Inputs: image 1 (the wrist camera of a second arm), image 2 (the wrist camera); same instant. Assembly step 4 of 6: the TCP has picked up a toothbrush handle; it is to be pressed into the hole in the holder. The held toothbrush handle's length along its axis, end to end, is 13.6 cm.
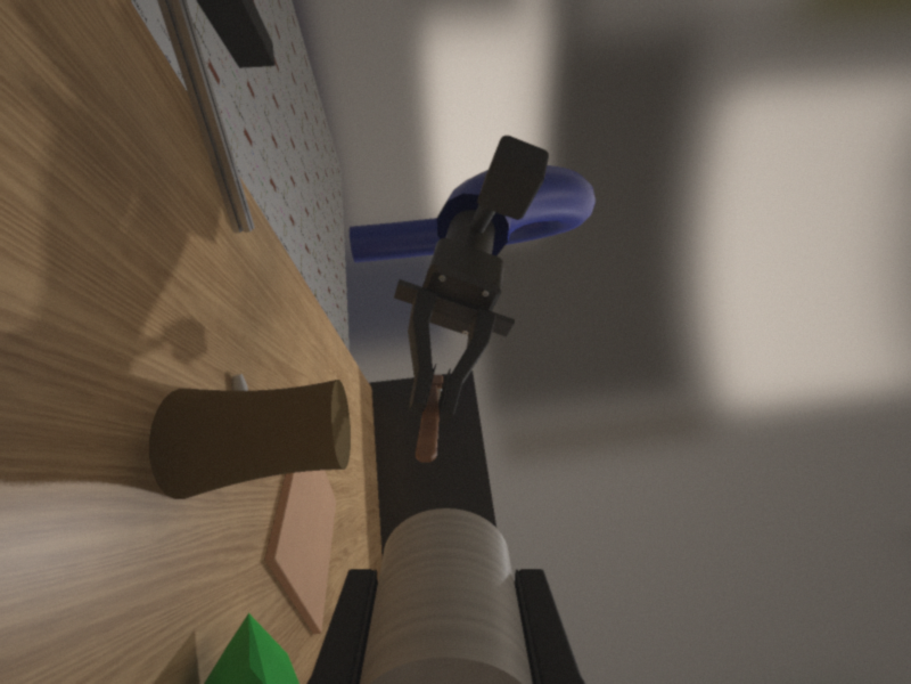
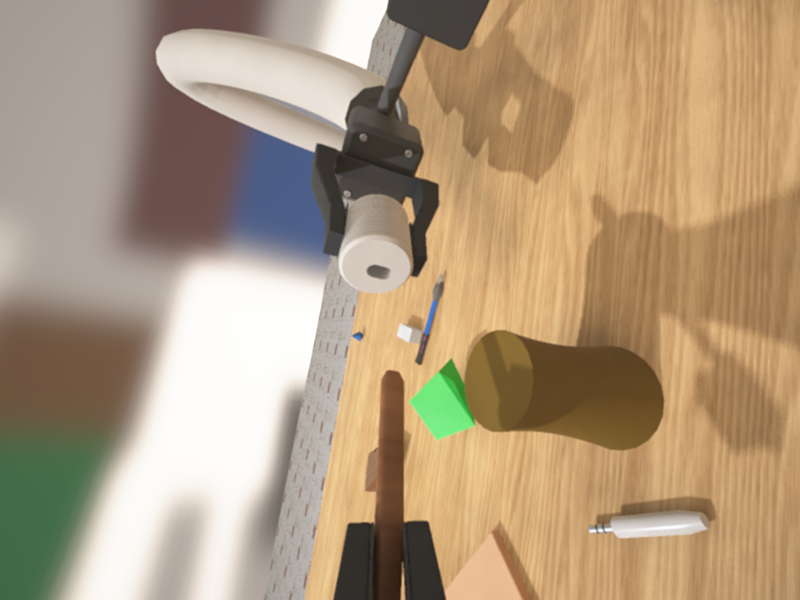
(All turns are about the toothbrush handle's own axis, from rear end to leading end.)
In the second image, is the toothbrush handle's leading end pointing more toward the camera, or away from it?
Away

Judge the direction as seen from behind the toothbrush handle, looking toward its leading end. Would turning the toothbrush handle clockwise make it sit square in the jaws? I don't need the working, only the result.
No
